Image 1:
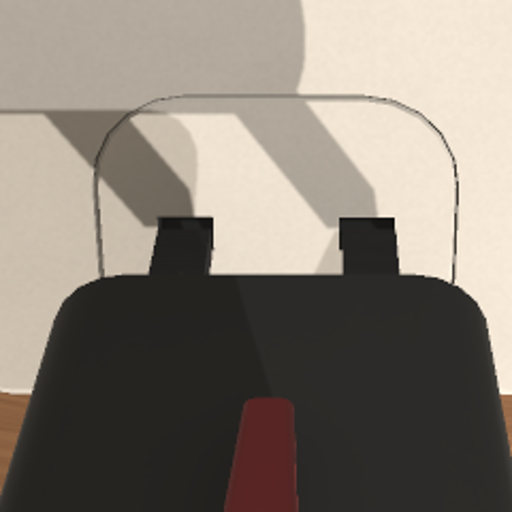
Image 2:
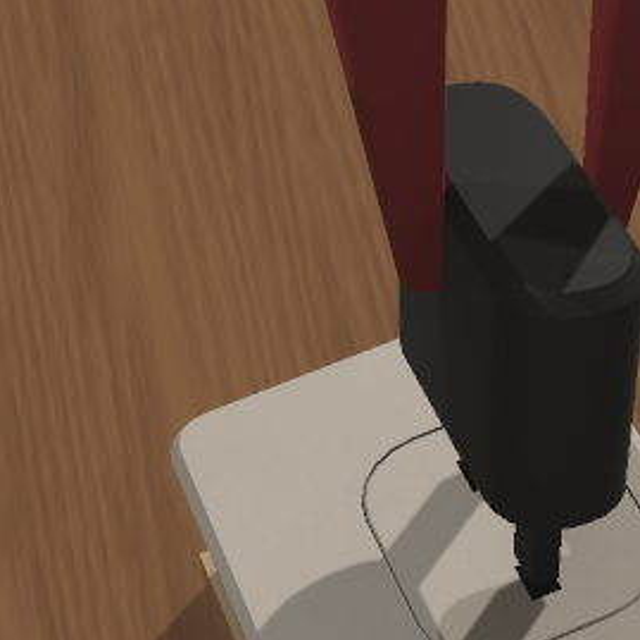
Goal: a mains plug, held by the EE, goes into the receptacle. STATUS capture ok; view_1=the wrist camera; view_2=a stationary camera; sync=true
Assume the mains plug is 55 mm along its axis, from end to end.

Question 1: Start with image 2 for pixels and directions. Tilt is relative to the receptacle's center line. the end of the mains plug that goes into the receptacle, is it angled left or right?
left

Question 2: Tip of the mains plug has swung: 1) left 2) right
1

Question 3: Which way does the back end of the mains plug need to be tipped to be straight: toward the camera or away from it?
The back end needs to be tipped toward the camera.
